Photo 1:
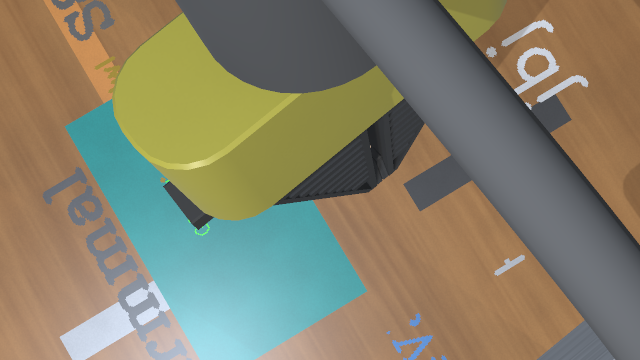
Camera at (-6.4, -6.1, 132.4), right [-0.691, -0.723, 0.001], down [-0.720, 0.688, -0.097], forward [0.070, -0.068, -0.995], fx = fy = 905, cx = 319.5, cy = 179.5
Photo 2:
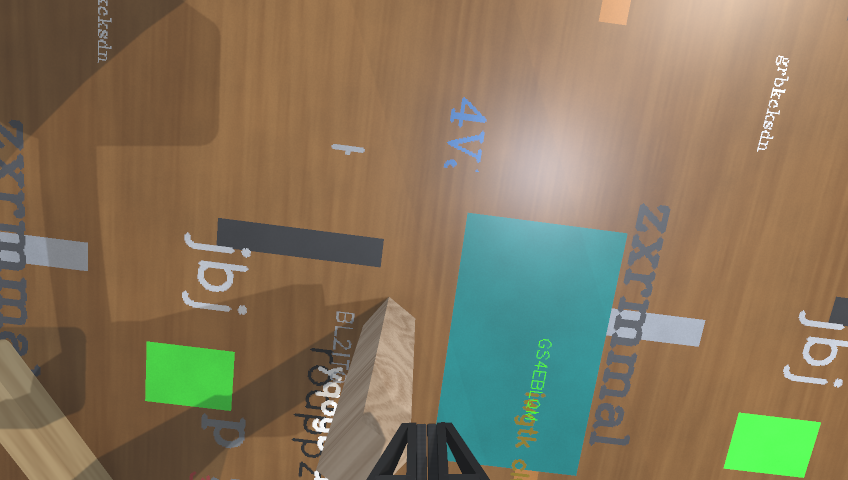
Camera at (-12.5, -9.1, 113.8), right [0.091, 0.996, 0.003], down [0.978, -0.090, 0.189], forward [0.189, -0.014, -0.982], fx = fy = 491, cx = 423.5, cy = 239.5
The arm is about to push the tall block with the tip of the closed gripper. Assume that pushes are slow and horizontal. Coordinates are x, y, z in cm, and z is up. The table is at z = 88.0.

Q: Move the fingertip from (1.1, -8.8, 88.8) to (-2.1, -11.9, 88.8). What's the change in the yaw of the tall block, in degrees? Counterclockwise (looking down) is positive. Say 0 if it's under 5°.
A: -25

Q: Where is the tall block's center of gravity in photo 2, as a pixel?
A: (379, 372)
